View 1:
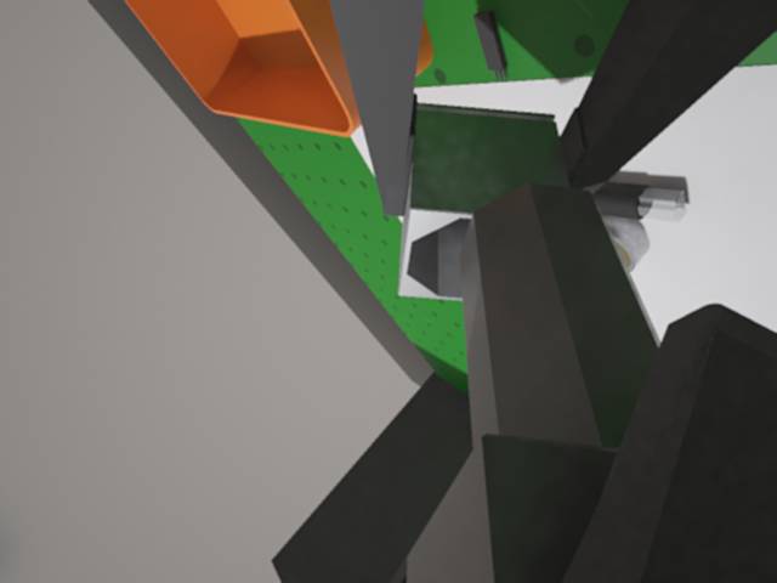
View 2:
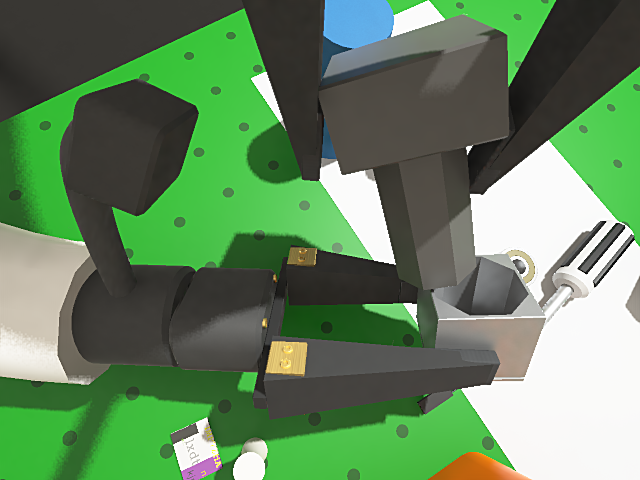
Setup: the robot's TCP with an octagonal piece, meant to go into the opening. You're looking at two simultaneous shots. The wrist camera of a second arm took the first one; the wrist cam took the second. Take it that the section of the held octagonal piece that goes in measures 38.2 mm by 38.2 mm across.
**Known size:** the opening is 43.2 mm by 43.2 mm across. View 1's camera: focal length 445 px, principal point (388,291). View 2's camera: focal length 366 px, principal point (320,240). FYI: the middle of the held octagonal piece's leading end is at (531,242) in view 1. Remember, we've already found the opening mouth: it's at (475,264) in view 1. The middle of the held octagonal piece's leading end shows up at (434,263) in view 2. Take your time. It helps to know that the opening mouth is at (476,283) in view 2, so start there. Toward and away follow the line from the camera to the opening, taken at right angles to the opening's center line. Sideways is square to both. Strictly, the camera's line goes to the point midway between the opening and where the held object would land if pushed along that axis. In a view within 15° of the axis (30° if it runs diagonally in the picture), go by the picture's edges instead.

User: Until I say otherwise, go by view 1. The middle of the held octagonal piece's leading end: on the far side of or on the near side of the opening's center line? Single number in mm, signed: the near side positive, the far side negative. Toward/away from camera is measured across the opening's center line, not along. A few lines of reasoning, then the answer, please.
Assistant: View 1: tip at (531,242), opening at (475,264)
View 2: tip at (434,263), opening at (476,283)
Let g be the gap along the axis, d the offset away from view 1's camera, and s the offset to the right in view 1
s ≈ 17.0 mm
In view 1 it looks -5.4 mm out along the axis: 0.82 g + 0.58 d - 0.04 s = -5.4
In view 2 it looks -21.5 mm across the axis (right is positive): 0.76 d - 0.65 s = -21.5
Solving: g = 4.0 mm, d = -13.7 mm
So: 13.7
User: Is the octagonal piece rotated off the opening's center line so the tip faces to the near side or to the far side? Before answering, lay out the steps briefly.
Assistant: If it were straight, the octagonal piece would be seen about 53° from end-on
It's seen about 42° from end-on
Its back end leans 53 - 42 = 11° to the near side, so its tip points to the far side
So: far side
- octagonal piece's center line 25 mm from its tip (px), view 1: (548,308)
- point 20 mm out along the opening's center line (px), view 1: (478,318)
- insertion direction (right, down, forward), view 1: [0.06, -0.85, 0.53]
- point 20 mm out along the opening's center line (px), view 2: (482,251)
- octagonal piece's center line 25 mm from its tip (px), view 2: (428,225)
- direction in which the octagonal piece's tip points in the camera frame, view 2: [0.29, 0.79, 0.54]
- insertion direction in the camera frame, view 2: [0.09, 0.82, 0.56]
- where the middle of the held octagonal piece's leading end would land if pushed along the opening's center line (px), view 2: (433,269)
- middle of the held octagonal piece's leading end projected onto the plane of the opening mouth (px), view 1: (530,231)
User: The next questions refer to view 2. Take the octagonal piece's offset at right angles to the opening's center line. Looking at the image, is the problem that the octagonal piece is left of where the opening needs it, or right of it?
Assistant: It's left of it.
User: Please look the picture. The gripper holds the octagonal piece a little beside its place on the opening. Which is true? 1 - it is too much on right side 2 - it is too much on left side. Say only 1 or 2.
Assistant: 2
